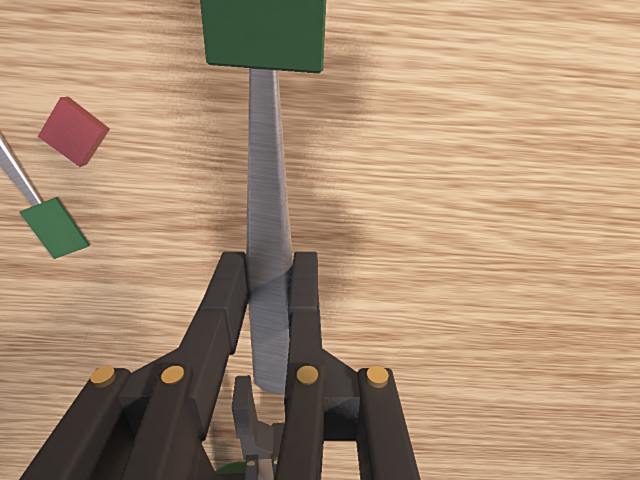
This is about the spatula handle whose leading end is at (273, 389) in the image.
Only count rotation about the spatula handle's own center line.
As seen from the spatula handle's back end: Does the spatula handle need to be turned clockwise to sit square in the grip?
no

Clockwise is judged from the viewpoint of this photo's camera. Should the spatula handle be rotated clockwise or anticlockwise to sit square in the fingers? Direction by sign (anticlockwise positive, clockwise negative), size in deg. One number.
14

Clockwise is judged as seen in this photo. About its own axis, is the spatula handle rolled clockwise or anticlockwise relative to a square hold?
clockwise

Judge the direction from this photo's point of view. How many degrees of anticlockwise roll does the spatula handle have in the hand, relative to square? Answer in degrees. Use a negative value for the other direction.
-14
